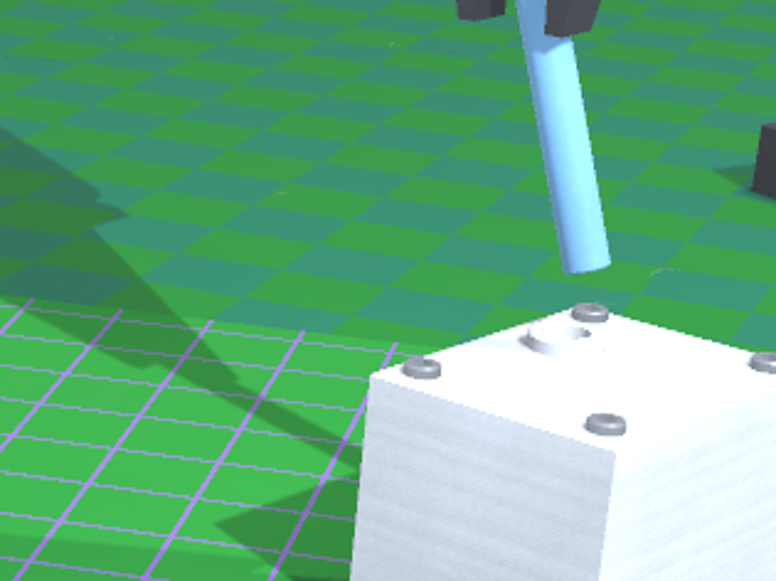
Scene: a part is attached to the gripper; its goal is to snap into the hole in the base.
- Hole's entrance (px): (566, 331)
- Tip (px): (587, 269)
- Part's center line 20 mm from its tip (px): (565, 142)
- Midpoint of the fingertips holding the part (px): (524, 24)
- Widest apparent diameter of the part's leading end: 47 px
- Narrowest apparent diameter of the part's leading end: 6 px
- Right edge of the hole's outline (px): (591, 334)
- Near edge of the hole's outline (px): (565, 338)
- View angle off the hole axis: 73°
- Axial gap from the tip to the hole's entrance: 9.6 mm
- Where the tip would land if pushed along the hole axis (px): (579, 329)
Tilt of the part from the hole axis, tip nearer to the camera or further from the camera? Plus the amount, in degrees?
Nearer, 7°
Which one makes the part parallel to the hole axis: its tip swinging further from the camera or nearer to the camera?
Further
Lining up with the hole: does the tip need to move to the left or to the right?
Left
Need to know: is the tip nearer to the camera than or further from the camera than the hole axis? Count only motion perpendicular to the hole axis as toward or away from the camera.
Further
